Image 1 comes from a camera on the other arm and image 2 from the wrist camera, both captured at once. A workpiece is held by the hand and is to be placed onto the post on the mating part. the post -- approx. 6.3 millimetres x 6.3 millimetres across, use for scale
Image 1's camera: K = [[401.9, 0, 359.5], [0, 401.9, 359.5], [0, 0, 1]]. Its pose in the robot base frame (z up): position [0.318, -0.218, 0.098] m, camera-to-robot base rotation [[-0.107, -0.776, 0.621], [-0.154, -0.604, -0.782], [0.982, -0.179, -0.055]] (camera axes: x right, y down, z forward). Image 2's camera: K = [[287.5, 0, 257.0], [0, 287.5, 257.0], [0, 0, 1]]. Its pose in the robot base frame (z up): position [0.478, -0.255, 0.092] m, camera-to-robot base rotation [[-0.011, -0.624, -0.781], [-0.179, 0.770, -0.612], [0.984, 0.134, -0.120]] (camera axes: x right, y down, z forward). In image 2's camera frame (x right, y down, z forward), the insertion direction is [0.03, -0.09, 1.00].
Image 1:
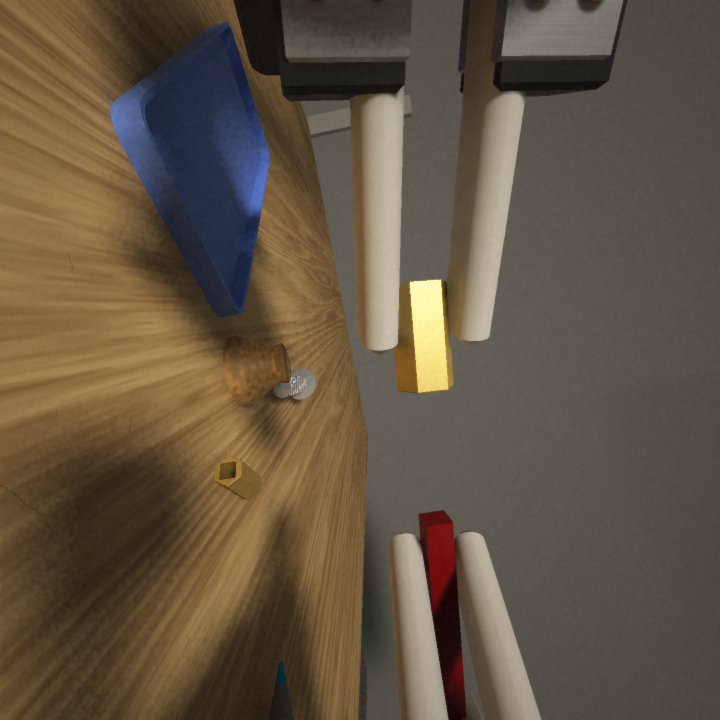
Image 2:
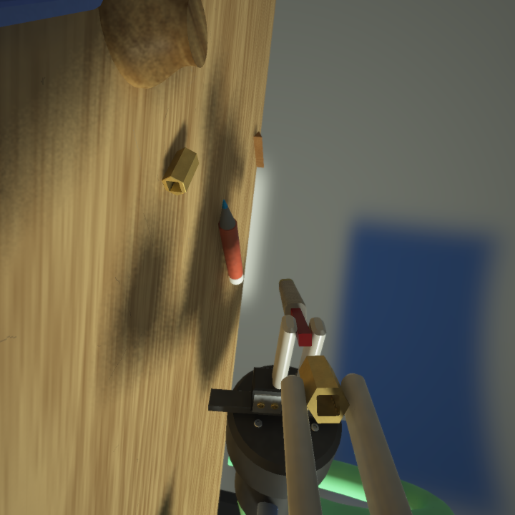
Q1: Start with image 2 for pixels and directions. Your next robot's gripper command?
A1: It's lined up and straight, so push it straight on.
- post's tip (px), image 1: [435, 518]
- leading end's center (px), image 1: [425, 388]
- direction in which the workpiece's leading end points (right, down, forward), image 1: [0.09, 0.99, 0.09]
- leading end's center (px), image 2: [315, 369]
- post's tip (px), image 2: [305, 340]
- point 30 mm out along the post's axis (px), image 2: [315, 369]
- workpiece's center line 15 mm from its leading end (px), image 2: [323, 391]
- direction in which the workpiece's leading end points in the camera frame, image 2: [0.03, -0.09, 1.00]
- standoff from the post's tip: 29.8 mm
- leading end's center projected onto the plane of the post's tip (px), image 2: [305, 340]
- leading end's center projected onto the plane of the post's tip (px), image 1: [435, 518]
